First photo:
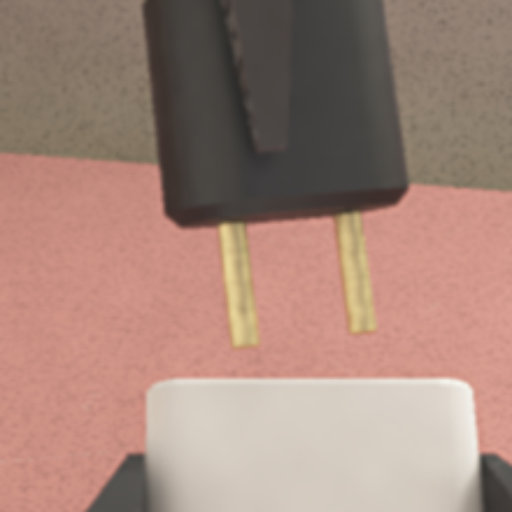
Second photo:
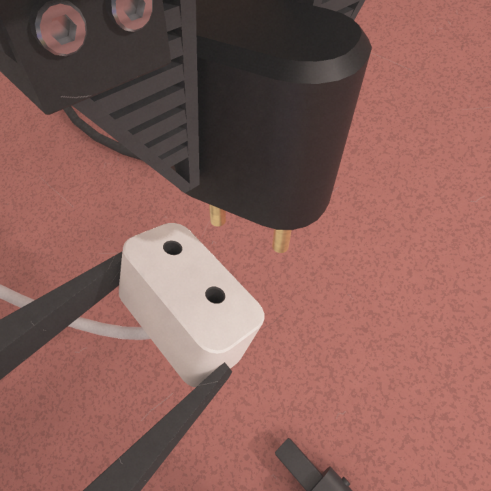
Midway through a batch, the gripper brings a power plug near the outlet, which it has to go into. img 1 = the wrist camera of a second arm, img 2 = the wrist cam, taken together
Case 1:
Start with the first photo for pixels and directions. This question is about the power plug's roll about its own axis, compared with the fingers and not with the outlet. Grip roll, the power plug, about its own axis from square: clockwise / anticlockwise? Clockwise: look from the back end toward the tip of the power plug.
anticlockwise
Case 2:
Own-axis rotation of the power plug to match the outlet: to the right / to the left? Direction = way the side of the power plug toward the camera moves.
left
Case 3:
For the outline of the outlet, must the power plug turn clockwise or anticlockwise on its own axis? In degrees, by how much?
19° clockwise
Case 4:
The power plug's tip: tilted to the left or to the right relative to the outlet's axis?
right
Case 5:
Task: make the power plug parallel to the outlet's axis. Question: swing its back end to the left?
no
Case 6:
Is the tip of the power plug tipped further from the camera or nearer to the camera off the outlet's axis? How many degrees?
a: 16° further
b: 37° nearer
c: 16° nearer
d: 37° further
a
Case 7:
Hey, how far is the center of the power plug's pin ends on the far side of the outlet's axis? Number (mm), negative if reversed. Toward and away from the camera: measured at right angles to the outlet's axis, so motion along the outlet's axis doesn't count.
13.6
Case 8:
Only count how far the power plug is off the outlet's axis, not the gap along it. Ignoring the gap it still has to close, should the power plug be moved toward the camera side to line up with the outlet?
Yes
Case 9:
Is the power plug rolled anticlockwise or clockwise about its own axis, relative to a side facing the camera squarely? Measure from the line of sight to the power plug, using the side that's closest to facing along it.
anticlockwise
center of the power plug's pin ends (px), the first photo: [305, 341]
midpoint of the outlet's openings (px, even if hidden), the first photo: [287, 401]
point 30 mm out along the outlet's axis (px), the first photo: [280, 191]
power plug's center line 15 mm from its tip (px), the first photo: [292, 238]
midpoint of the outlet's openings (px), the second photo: [193, 270]
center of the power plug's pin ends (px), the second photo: [248, 234]
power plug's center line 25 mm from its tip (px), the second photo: [250, 163]
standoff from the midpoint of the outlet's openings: 11.8 mm
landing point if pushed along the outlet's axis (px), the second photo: [236, 261]
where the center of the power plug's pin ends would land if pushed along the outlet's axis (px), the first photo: [308, 422]
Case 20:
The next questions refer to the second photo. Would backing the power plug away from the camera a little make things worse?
Yes
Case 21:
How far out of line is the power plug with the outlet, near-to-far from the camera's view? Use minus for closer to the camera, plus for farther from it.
+9.0 mm
